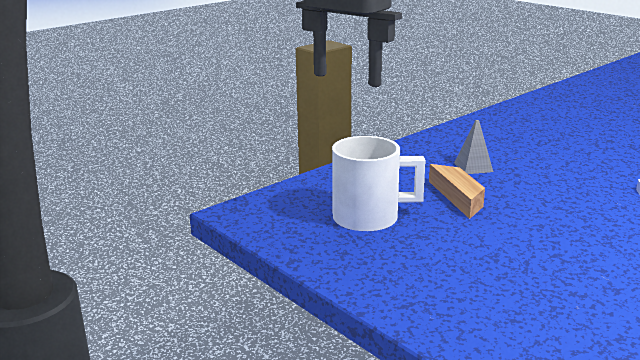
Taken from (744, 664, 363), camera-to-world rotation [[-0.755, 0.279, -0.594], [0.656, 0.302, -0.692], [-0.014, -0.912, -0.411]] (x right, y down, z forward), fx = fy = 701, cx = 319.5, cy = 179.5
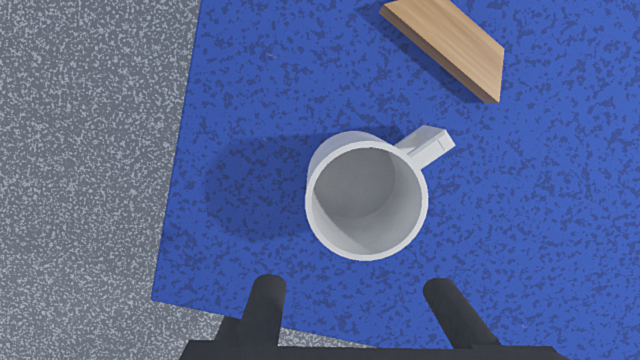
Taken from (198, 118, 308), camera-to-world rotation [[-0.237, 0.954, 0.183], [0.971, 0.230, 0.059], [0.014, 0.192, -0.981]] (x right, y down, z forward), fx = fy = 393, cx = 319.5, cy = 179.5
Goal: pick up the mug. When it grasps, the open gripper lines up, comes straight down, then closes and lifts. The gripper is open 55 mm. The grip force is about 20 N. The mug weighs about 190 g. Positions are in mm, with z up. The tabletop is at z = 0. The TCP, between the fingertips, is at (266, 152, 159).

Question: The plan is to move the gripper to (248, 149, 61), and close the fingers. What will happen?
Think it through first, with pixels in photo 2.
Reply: Open fingertips: (299, 190) and (384, 192)
Their height above the table: 61 mm
Way in: clear.
The fingers overlap it by 21 mm from their tips.
Width at the pads: 2 mm
Once gripped, the pads press on it about 5° from head-on.
Weight: about 190 g
Center of mass: (365, 181), 40 mm horizontally from the middle of where it's gripped
The pads can hold that.
Answer: It's held firmly, and lifts cleanly.
